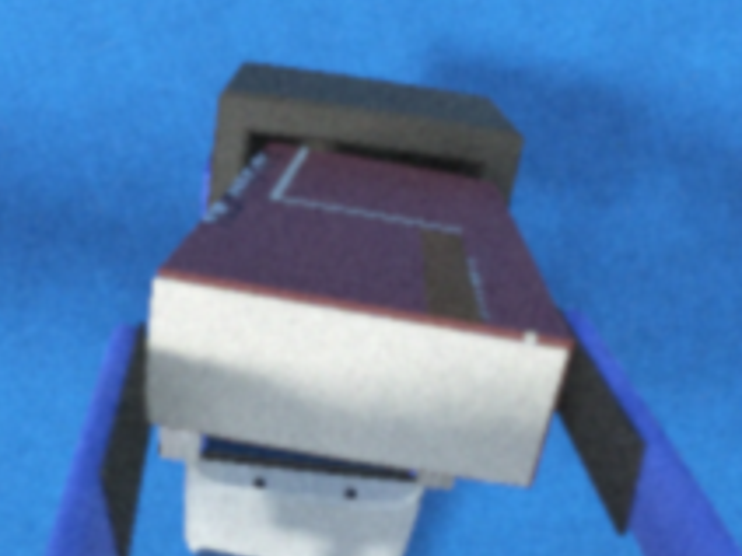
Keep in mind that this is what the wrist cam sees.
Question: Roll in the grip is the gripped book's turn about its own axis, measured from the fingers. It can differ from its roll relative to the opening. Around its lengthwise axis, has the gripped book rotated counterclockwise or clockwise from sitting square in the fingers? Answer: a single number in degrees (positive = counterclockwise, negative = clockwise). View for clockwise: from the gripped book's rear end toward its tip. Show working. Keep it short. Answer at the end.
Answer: Across its tip, its midline runs from (266,187) to (482,226)
Square in the fingers, that would run from (265,205) to (485,208)
So it's rolled about 10° clockwise
Final answer: -10

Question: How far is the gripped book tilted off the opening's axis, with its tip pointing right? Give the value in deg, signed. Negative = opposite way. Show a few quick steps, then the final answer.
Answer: Tip at (374,206)
50 mm back along its center line: (367,267)
If it were straight, that would be at (385,287)
The difference has a component of 16.3 px left
At about 5.27 px/mm, that's 16.3 / 5.27 = 3.1 mm
Its rear end leans asin(3.1 / 50) = 4° that way, so its tip points right
Final answer: +4

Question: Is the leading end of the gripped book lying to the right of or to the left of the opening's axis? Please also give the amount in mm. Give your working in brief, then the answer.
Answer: Tip at (374,206), opening at (358,198)
Gap along the axis ≈ 3.3 mm
Pushed straight in, it lands at (374,202)
Its miss has a component of 15.4 px right
Scale that way ≈ 4.04 px/mm
Offset = 15.4 / 4.04 = 3.8 mm
Final answer: 3.8 mm right

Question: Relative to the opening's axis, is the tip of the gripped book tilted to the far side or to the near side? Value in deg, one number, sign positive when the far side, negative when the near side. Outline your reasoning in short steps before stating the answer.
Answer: Tip at (374,206)
50 mm back along its center line: (367,267)
If it were straight, that would be at (385,287)
The difference has a component of 21.1 px to the near side
At about 4.85 px/mm, that's 21.1 / 4.85 = 4.4 mm
Its rear end leans asin(4.4 / 50) = 5° that way, so its tip points to the far side
Final answer: +5
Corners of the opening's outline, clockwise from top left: (248,132), (482,165), (462,261), (236,231)
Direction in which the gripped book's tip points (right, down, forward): [-0.02, -0.35, 0.94]
